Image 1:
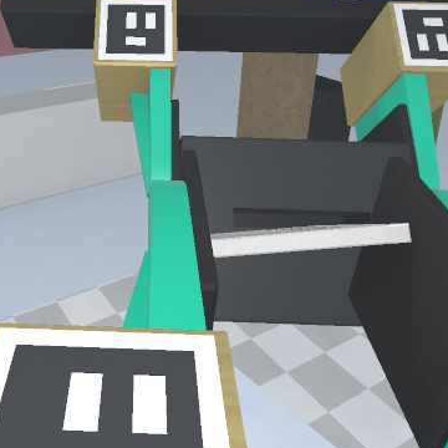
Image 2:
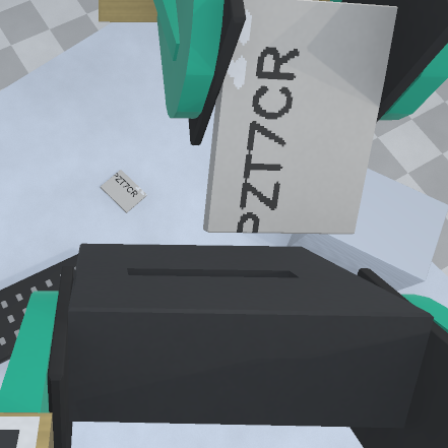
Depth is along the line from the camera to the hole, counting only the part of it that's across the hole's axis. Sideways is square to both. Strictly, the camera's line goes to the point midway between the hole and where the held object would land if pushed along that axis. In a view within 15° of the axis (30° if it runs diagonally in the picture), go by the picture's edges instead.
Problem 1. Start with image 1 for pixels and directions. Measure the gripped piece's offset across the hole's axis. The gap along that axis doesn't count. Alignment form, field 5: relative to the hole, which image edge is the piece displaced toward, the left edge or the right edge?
Left edge
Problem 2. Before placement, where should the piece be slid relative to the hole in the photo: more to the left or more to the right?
It should be slid more to the right.
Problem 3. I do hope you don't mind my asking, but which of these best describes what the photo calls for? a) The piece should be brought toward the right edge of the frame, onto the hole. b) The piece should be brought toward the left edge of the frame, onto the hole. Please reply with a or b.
a
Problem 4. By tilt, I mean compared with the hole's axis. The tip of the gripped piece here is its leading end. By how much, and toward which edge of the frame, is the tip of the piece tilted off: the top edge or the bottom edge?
2.1° toward the top edge
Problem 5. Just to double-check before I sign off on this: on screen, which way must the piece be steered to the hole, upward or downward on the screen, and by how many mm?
Upward, 3.3 mm
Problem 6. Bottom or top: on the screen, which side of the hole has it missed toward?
bottom
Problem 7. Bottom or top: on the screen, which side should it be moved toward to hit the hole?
top
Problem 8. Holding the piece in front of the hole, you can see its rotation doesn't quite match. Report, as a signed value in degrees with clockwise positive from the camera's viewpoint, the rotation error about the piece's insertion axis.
-6.6 degrees
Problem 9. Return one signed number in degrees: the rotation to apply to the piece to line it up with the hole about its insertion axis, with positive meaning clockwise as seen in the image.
6.6
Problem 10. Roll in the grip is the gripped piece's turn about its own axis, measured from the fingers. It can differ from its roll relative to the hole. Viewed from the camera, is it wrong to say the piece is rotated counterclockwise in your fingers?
No
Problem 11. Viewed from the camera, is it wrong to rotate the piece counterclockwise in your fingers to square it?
Yes
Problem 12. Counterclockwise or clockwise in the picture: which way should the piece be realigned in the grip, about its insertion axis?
clockwise
